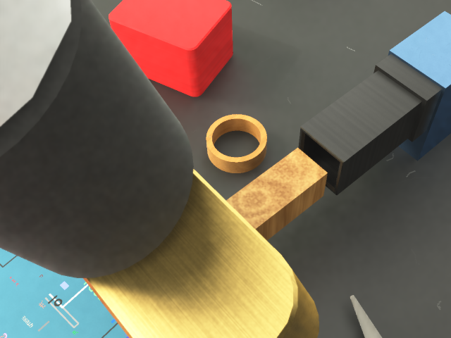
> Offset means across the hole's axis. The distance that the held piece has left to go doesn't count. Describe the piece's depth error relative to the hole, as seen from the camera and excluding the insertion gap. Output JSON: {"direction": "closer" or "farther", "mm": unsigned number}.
{"direction": "farther", "mm": 4.4}
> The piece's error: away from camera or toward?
Away from the camera.
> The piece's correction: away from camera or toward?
Toward the camera.
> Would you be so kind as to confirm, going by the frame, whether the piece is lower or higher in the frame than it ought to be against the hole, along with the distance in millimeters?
Lower, 1.5 mm
